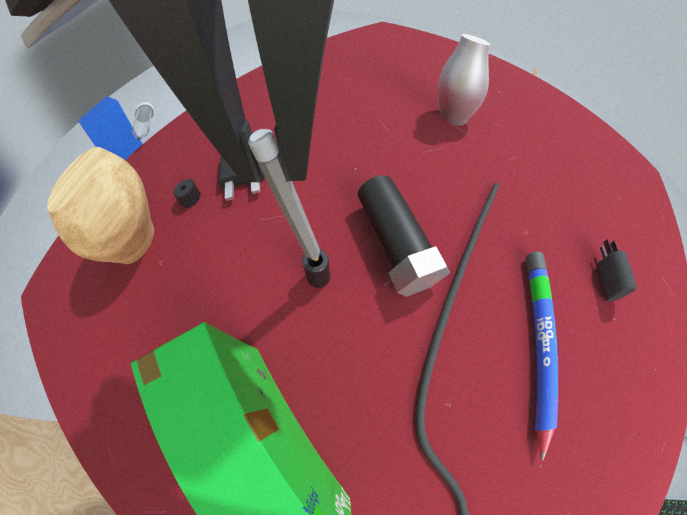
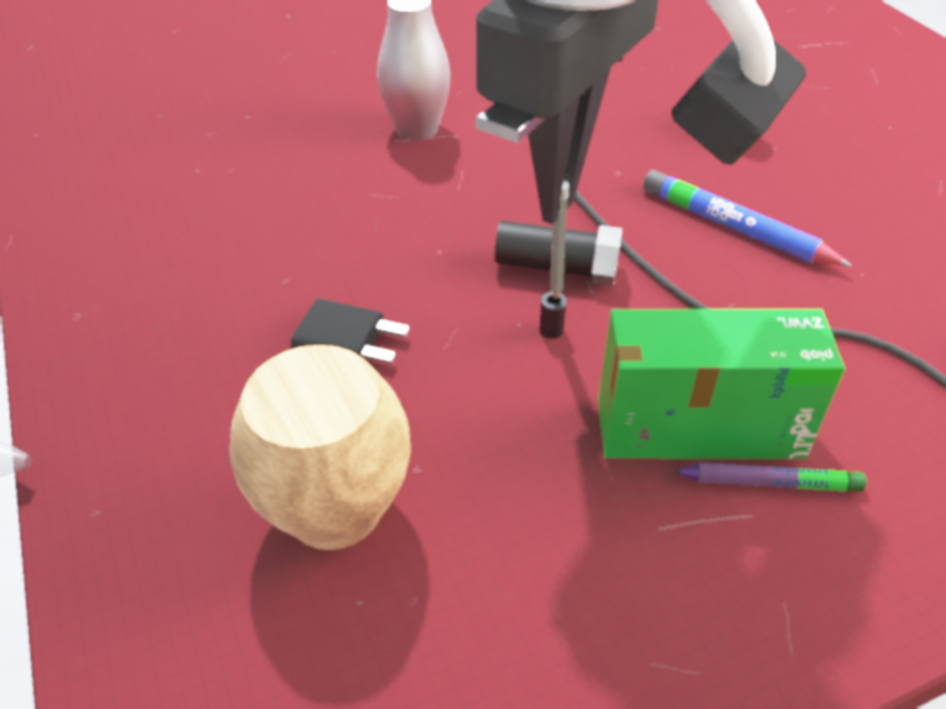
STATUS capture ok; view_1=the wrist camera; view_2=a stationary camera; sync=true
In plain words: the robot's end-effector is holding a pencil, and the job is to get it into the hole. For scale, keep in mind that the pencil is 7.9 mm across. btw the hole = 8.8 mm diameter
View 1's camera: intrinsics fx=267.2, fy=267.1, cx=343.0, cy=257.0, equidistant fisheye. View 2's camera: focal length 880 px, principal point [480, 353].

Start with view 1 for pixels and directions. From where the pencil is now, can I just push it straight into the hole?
No. Tilt the pencil's upper end 7 degrees to the right, pivoting on its bottom. Shift the pencil 1 mm to the left and 1 mm away from the viewer. Then slide it straight in.
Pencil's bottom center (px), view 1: [316, 260]
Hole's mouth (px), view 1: [315, 259]
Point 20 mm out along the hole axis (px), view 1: [311, 241]
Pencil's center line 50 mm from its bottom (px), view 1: [291, 206]
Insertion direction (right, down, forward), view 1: [0.00, 0.46, 0.89]
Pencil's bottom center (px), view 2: [556, 299]
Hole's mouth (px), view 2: [553, 300]
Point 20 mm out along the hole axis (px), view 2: [556, 273]
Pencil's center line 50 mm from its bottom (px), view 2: [558, 236]
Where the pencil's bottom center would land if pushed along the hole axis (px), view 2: [556, 299]
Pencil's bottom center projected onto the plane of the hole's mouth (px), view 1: [316, 261]
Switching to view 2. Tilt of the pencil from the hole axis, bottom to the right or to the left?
Right
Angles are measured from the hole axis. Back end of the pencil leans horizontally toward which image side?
Left
